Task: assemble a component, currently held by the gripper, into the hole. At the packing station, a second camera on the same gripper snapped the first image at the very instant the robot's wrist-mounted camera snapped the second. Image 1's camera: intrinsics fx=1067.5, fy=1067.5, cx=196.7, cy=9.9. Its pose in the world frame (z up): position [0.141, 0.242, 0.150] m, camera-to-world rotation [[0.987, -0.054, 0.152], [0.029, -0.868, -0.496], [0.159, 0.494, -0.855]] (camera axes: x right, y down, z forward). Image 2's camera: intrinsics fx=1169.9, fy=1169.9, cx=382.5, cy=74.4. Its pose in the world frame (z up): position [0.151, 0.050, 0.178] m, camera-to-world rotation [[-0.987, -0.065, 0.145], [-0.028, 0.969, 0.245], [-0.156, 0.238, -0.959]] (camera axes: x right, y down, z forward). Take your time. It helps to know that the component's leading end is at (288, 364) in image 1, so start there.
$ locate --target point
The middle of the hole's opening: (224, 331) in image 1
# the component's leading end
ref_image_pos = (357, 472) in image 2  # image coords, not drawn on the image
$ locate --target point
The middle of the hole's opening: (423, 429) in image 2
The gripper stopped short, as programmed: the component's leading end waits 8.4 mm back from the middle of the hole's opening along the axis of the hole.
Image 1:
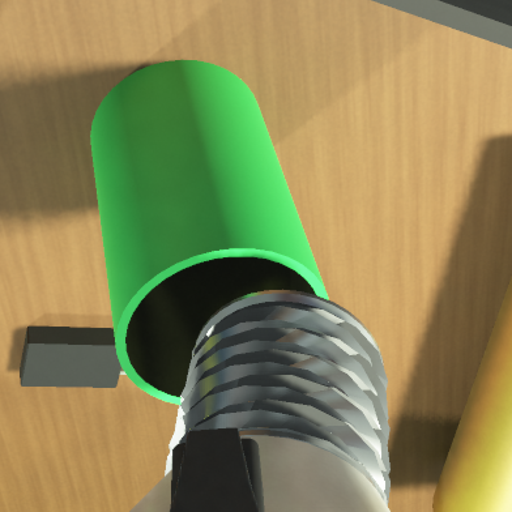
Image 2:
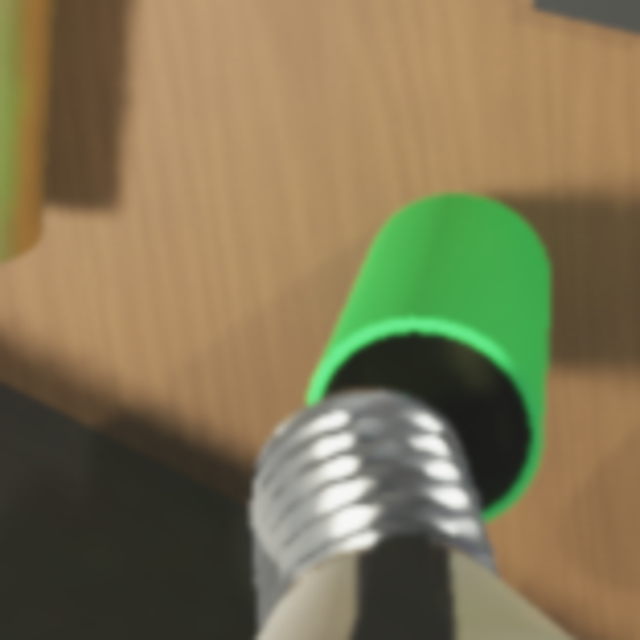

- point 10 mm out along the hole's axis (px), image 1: (238, 389)
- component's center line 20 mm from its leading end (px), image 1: (276, 484)
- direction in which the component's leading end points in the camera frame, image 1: [0.14, -0.38, 0.91]
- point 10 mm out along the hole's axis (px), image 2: (412, 473)
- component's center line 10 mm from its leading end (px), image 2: (368, 532)
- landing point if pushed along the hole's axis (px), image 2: (368, 435)
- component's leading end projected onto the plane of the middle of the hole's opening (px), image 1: (274, 317)
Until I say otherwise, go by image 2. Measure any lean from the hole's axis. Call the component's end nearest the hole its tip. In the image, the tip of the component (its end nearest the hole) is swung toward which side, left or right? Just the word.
left
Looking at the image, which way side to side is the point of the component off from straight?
Left
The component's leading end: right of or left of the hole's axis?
left
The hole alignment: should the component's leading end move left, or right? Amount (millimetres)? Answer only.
right, 6.4 mm
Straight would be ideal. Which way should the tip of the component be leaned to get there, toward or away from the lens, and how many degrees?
Away from the lens, 3°
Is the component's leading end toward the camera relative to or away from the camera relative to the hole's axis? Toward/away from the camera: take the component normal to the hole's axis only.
away
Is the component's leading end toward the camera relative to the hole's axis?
no
